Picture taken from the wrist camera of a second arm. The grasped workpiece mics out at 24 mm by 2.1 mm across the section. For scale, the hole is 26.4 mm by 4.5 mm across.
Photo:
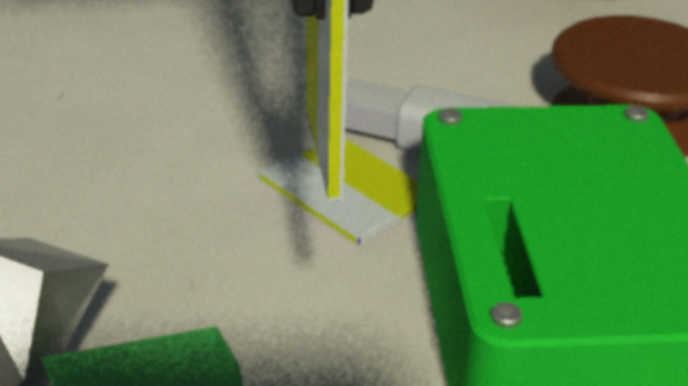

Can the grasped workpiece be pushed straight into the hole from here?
No. Turn the grasped workpiece 5.4 degrees clockwise, as seen from its tail end. Shift the grasped workpiece 31 mm right and 10 mm to the far side. Then slide it straight in.

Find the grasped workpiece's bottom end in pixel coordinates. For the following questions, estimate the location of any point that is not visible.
[323, 155]

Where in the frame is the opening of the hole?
[512, 244]

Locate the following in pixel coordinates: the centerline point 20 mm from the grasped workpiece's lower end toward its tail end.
[325, 36]

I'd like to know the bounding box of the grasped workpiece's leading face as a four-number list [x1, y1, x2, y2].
[306, 114, 342, 202]

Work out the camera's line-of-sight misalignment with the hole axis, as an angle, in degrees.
53.1 degrees

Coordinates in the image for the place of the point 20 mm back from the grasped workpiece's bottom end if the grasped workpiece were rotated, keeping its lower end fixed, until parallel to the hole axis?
[325, 36]

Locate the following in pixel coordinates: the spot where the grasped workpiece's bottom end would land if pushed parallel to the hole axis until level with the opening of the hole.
[322, 267]

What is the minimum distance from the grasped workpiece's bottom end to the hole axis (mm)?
32 mm
